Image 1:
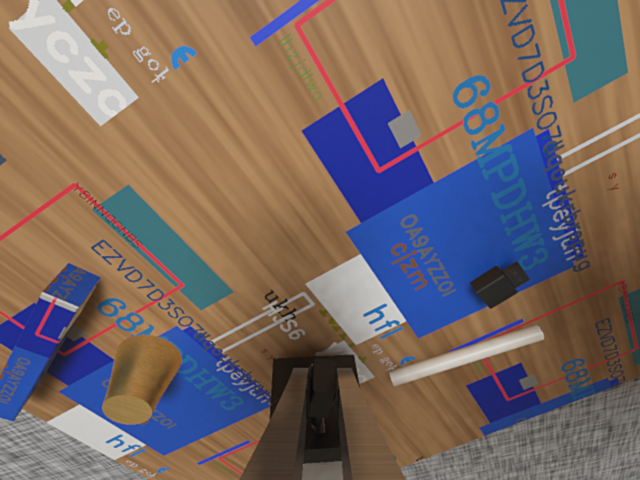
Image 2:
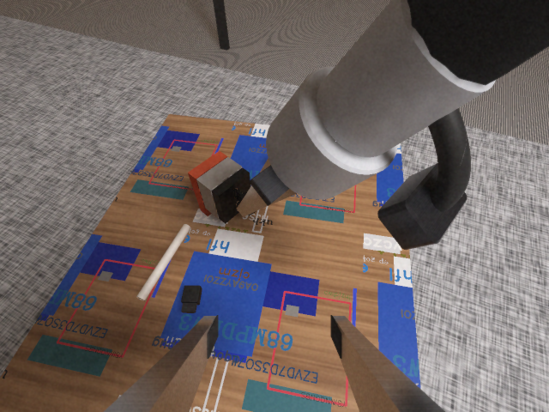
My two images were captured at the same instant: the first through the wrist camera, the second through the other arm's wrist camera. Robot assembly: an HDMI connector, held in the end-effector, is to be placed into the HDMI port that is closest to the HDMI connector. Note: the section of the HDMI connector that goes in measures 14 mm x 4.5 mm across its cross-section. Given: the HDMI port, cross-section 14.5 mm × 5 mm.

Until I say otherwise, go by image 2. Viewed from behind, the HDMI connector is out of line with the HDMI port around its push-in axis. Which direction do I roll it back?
Counterclockwise
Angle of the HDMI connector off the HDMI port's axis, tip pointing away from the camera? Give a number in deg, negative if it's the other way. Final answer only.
+4
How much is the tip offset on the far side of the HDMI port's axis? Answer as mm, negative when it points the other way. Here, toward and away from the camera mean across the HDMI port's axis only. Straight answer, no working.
+0.5
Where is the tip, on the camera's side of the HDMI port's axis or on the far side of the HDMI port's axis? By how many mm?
0.5 mm to the far side
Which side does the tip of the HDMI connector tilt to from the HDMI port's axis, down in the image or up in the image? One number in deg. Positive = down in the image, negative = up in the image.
-8
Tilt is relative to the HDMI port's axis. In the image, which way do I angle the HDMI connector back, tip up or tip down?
Tip down
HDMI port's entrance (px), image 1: [317, 416]
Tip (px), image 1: [315, 413]
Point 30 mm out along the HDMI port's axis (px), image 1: [316, 373]
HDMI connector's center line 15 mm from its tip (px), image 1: [320, 392]
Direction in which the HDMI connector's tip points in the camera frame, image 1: [-0.16, 0.86, 0.49]
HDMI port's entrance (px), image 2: [236, 192]
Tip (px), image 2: [238, 193]
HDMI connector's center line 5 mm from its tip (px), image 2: [240, 196]
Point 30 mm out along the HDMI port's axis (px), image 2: [255, 207]
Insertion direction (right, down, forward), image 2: [-0.74, -0.53, 0.42]
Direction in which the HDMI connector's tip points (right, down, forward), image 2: [-0.62, -0.62, 0.47]
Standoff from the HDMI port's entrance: 2.5 mm
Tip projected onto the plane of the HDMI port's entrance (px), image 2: [236, 192]
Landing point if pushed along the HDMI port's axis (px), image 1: [315, 416]
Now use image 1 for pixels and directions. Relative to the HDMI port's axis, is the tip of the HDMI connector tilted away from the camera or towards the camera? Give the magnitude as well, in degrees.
1° towards
